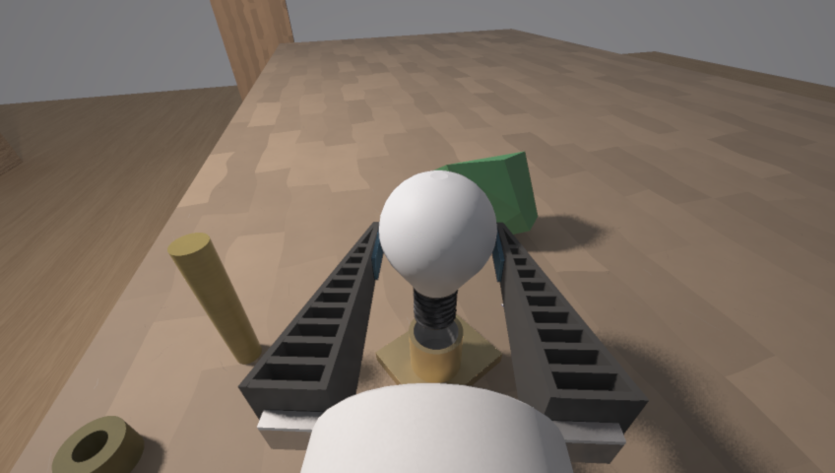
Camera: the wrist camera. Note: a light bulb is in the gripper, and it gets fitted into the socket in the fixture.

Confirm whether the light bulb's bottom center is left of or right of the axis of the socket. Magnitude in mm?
left, 0.8 mm

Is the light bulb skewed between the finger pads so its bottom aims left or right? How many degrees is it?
left, 1°

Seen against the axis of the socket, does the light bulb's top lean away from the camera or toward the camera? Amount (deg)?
away, 4°

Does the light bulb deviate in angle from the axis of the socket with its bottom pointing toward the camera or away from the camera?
toward

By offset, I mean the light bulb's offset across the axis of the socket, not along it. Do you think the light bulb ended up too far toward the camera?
No

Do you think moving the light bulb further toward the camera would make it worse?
No

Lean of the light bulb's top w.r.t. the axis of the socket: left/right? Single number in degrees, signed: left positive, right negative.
-1

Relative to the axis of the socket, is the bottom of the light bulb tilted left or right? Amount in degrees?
left, 1°

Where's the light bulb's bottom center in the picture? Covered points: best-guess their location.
[434, 314]

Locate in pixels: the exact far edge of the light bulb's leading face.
[434, 301]

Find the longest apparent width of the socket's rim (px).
45 px

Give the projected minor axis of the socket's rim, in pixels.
36 px

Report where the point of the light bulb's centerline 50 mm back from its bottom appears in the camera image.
[436, 245]

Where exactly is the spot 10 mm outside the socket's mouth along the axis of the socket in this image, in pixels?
[435, 319]

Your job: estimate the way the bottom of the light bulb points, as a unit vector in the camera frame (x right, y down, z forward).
[0.00, 0.83, 0.55]

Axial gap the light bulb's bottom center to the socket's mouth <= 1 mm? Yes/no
no

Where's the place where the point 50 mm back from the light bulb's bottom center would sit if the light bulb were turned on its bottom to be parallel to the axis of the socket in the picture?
[434, 249]

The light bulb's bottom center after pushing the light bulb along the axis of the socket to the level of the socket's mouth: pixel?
[434, 322]
